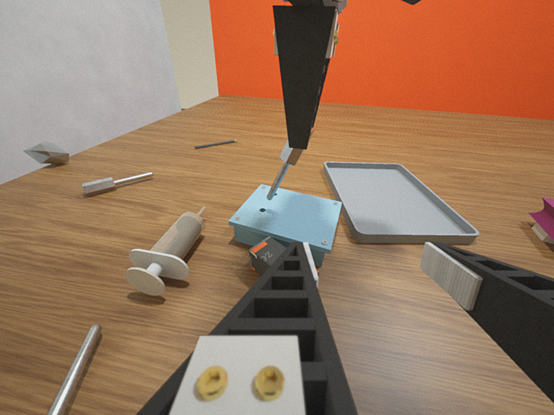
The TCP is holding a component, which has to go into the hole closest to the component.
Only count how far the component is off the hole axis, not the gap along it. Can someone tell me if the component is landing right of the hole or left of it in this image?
It's landing right of it.
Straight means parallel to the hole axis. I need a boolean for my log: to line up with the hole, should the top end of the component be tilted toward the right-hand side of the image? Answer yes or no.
no
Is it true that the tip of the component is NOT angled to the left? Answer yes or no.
no
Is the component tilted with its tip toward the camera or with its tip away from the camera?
It's tilted 7° with its tip away from the camera.
